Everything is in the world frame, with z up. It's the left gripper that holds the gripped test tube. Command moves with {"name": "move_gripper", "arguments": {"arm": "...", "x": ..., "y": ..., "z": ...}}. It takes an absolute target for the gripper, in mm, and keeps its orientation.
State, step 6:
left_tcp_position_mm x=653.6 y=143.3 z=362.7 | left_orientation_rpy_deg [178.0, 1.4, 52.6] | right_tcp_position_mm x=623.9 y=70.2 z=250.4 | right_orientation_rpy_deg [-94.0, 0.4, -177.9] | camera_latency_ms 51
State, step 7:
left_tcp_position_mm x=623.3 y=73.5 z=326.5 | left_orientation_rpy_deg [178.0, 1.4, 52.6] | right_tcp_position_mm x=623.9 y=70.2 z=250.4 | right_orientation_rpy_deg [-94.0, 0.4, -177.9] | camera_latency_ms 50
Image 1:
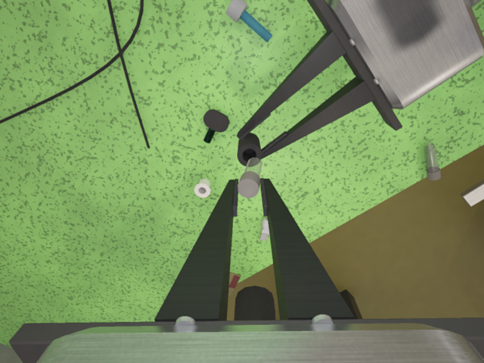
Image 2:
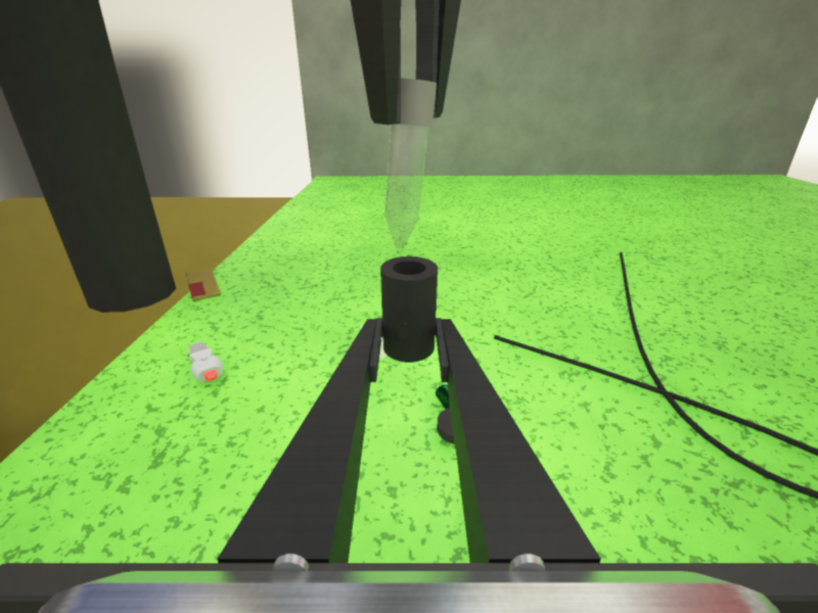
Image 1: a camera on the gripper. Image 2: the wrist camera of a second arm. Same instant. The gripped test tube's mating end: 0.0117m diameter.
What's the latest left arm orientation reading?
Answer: [178.0, 1.4, 52.6]
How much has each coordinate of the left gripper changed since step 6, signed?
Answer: x=-30.3 y=-69.8 z=-36.2
